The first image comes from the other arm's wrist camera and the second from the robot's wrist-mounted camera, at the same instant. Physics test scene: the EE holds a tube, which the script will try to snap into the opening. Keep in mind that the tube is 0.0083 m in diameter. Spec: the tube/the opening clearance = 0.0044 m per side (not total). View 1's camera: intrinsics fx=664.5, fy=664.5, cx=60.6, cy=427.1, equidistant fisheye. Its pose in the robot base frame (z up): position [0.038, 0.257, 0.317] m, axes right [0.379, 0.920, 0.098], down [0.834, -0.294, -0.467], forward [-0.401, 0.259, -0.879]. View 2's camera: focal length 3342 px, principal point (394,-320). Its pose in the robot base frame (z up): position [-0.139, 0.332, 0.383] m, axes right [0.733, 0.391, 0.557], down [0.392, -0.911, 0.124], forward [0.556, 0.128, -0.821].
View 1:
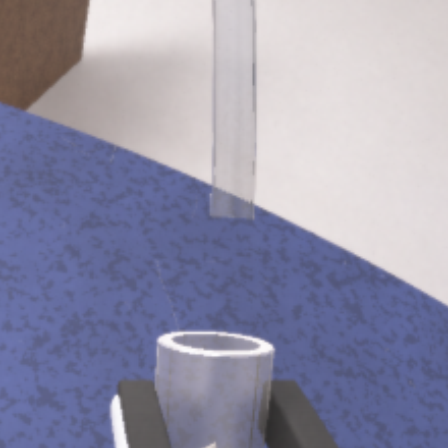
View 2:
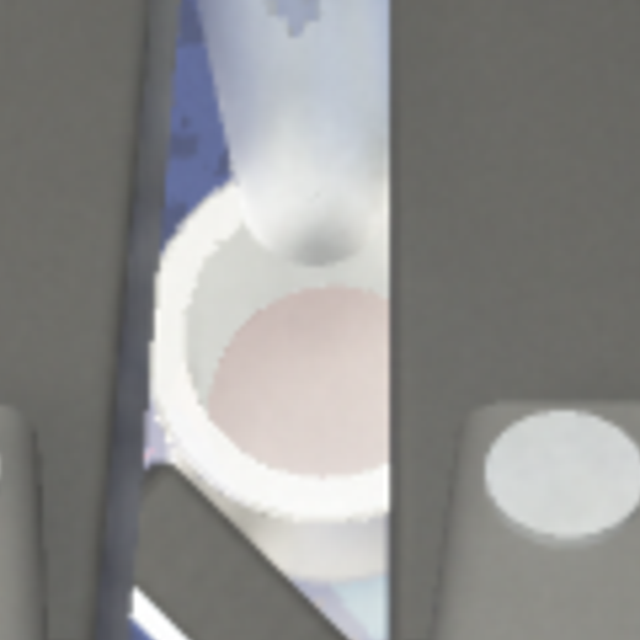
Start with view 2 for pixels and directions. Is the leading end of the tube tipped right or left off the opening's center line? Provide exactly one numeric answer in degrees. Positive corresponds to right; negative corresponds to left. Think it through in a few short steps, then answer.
Leading end at (315,189)
30 mm back along its center line: (300,54)
If it were straight, that would be at (302,49)
The difference has a component of 1.4 px left
At about 21.79 px/mm, that's 1.4 / 21.79 = 0.1 mm
Its back end leans asin(0.1 / 30) = 0° that way
Answer: 0
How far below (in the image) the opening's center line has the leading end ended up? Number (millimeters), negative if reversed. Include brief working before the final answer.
Leading end at (315,189), opening at (325,334)
Gap along the axis ≈ 23.7 mm
Pushed straight in, it lands at (323,273)
Its miss has a component of 60.4 px up in the image
Scale that way ≈ 16.48 px/mm
Offset = 60.4 / 16.48 = 3.7 mm
Answer: -3.7
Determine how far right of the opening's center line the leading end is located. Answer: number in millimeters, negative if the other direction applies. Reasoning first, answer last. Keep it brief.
Leading end at (315,189), opening at (325,334)
Gap along the axis ≈ 23.7 mm
Pushed straight in, it lands at (323,273)
Its miss has a component of 2.5 px left
Scale that way ≈ 16.48 px/mm
Offset = 2.5 / 16.48 = 0.2 mm
Answer: -0.2
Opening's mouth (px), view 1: (216,342)
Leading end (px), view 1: (232,217)
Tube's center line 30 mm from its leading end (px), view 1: (234,62)
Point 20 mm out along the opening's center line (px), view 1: (221,236)
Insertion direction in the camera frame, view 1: [-0.01, 0.95, 0.32]
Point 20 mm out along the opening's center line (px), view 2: (318,270)
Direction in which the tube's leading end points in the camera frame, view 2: [0.00, 0.35, 0.94]
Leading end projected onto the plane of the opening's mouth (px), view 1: (225,339)
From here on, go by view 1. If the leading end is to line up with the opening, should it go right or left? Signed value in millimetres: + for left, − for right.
1.8
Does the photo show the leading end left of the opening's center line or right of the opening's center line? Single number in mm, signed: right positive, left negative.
1.8
